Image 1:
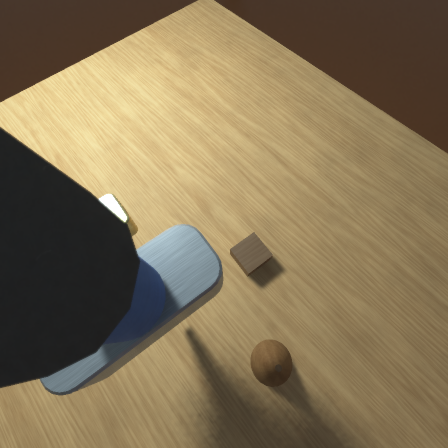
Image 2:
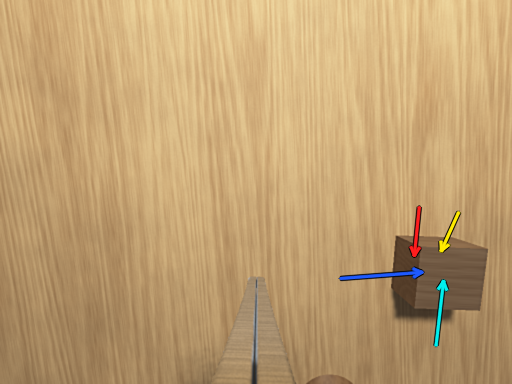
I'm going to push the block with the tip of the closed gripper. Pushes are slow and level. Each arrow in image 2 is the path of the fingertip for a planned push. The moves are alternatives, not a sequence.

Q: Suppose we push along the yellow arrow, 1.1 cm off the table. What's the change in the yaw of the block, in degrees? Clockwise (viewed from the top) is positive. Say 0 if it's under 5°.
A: 0

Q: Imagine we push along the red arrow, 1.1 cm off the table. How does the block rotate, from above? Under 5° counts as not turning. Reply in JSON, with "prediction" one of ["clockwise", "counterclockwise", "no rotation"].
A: {"prediction": "counterclockwise"}
